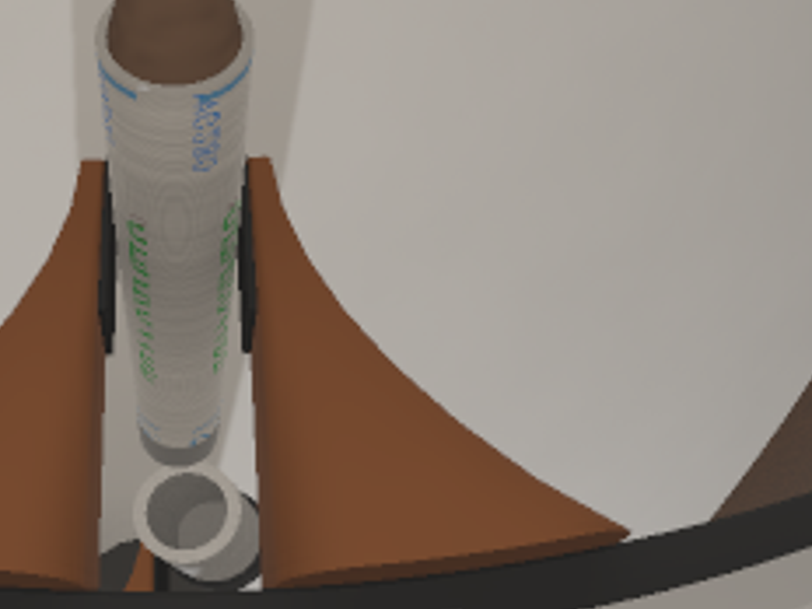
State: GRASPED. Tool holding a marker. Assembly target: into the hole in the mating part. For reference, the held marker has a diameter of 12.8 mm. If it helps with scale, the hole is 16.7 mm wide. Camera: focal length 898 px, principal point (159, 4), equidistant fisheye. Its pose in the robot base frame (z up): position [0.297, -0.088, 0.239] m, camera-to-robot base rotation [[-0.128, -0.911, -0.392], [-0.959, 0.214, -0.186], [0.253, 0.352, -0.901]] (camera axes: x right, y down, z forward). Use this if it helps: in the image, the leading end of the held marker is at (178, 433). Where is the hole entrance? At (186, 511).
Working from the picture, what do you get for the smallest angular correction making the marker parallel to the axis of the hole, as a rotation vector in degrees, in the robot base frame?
[-5, 2, 12]
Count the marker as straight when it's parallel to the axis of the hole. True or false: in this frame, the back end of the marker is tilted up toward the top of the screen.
True
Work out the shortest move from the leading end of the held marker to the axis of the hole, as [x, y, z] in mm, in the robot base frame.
[-2.6, 8.3, 1.8]
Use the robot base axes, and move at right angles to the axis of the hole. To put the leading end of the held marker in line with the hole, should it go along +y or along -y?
+y
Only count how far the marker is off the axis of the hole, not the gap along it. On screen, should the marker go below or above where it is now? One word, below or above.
below
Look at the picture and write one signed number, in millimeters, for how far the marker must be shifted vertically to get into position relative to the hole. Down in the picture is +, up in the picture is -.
+4.9 mm
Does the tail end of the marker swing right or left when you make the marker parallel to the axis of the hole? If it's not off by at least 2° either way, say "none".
Left
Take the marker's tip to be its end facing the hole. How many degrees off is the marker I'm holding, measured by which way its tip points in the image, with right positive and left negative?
-12.8°
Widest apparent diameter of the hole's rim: 82 px
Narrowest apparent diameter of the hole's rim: 76 px
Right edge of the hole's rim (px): (227, 508)
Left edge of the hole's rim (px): (146, 513)
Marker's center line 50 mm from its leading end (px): (177, 292)
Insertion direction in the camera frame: [0.24, 0.68, 0.69]
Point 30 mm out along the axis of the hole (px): (148, 476)
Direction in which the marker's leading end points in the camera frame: [0.02, 0.73, 0.68]
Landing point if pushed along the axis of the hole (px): (222, 485)
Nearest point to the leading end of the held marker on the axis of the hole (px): (134, 464)
